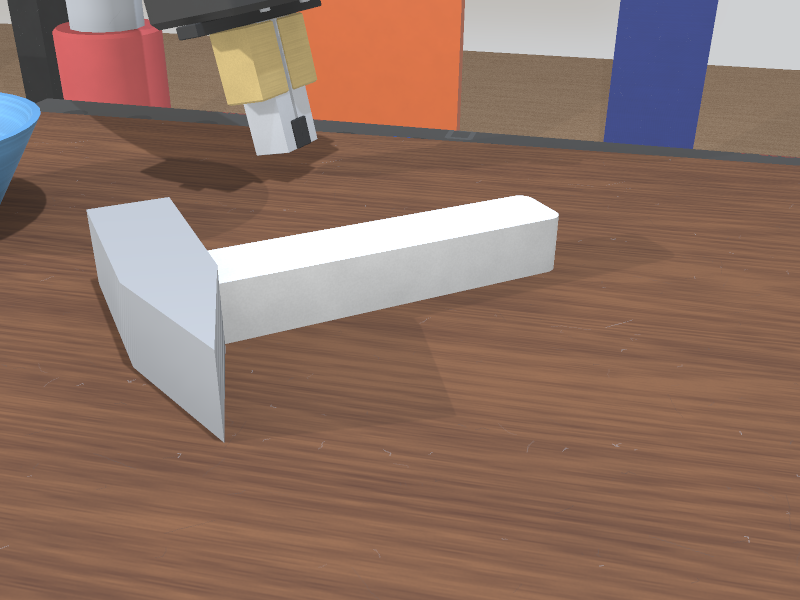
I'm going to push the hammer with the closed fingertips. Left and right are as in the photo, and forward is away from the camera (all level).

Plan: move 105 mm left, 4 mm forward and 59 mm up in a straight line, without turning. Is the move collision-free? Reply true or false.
true
